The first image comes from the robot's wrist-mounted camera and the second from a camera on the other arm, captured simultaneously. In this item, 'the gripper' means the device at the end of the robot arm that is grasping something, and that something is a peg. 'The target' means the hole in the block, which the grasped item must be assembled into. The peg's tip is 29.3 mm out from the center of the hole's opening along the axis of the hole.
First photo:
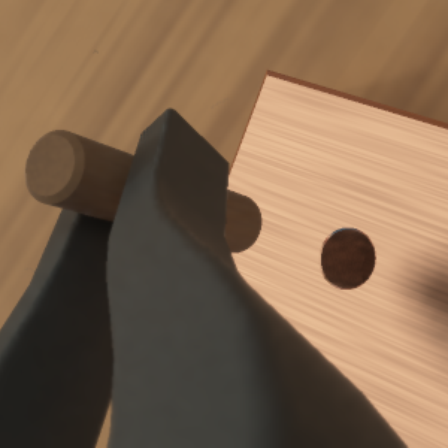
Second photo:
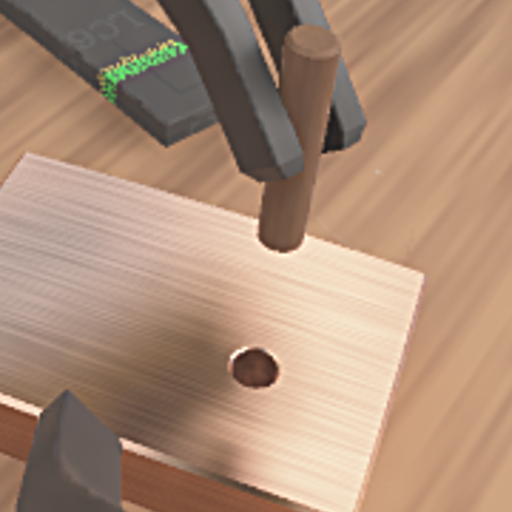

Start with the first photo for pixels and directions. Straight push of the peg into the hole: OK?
Yes. It's lined up and straight, so push it straight in.
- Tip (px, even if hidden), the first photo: (238, 224)
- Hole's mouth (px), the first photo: (346, 258)
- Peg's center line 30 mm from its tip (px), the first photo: (67, 170)
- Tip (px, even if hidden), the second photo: (279, 238)
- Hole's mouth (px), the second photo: (254, 367)
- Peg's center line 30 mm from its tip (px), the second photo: (311, 54)
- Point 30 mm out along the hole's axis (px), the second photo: (280, 234)
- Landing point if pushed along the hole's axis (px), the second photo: (254, 367)
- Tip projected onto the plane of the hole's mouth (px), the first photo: (346, 258)
